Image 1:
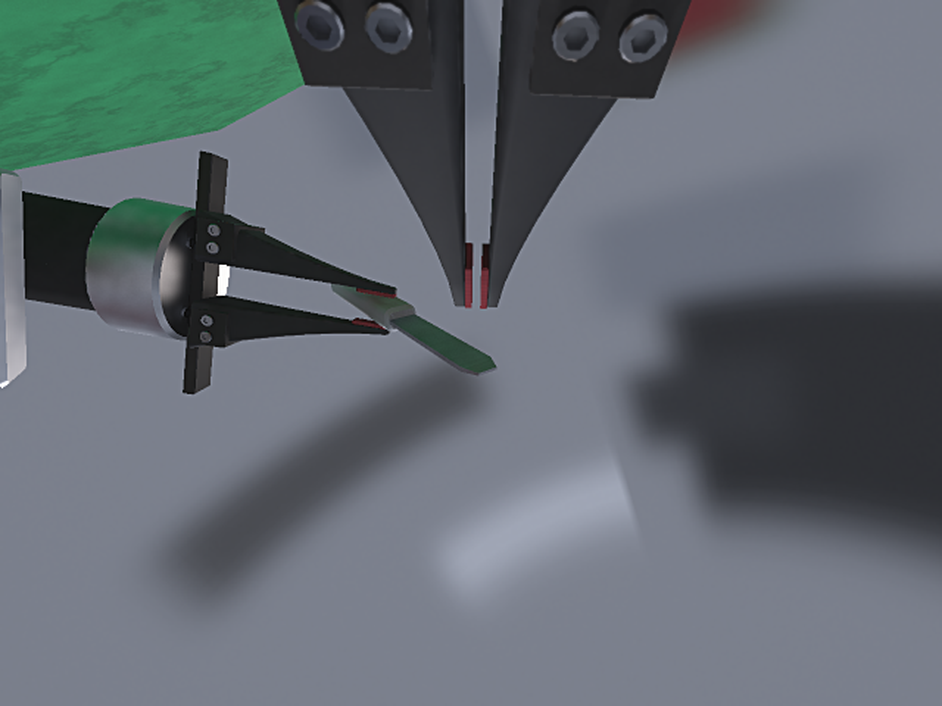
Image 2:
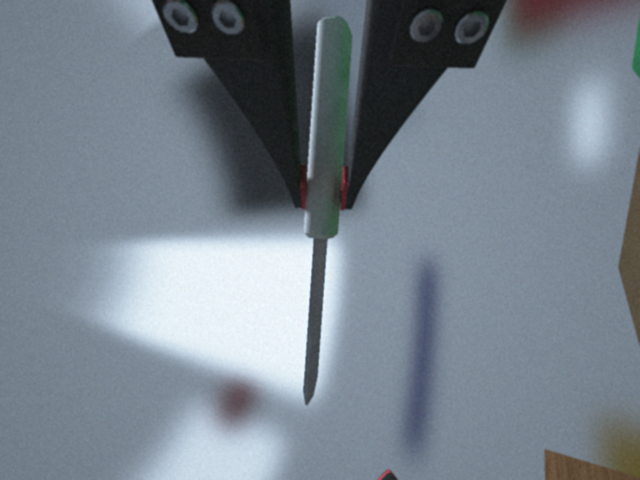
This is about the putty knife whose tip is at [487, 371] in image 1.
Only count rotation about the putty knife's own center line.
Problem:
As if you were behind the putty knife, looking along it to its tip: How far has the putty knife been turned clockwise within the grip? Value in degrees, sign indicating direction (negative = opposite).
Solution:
18
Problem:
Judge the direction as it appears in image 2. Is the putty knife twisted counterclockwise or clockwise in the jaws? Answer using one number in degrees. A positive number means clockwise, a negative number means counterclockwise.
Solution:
18
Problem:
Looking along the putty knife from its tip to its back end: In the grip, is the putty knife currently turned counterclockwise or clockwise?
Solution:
counterclockwise
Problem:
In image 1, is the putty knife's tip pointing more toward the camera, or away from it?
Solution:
toward
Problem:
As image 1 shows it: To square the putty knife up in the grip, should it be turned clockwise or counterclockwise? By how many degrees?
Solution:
18° clockwise
